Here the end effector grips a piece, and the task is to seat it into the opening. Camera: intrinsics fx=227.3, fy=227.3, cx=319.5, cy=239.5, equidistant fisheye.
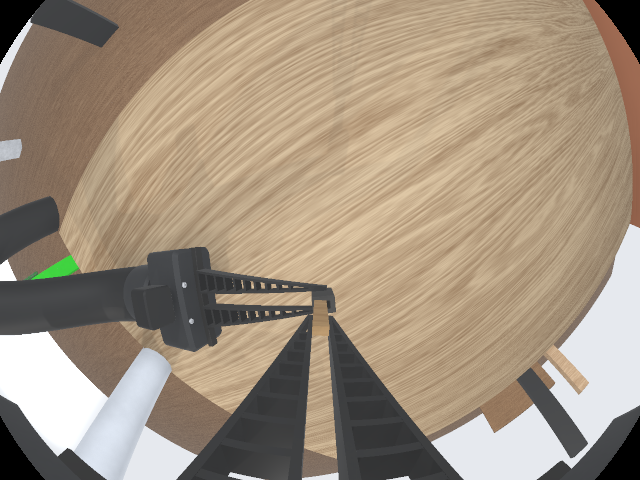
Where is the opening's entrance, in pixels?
(323, 305)

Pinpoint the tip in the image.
(320, 303)

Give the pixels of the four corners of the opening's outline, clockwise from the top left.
(316, 301), (330, 300), (330, 308), (317, 309)

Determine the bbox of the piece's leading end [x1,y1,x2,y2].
[313, 299, 326, 307]

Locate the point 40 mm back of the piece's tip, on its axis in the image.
(320, 326)

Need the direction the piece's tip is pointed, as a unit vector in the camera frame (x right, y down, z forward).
[0.00, -0.01, 1.00]

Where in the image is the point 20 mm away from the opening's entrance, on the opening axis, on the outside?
(325, 314)

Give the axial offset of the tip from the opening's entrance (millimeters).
2.4 mm

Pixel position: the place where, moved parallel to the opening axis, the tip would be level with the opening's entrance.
(320, 302)

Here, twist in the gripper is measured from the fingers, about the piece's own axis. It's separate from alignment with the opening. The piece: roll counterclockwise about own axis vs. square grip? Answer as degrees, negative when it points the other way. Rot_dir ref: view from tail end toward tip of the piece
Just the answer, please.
0

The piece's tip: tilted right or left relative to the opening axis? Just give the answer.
Right

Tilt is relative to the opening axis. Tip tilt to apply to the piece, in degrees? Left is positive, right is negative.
+2°

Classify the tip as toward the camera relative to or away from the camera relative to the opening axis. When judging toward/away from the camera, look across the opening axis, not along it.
Toward

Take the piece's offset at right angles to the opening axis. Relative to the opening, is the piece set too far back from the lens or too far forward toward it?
Too far forward toward the lens, 2.2 mm.

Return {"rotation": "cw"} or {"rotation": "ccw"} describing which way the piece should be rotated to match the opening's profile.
{"rotation": "ccw"}

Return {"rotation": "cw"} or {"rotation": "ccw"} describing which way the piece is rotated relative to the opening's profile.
{"rotation": "cw"}

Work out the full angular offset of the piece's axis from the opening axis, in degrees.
2 deg
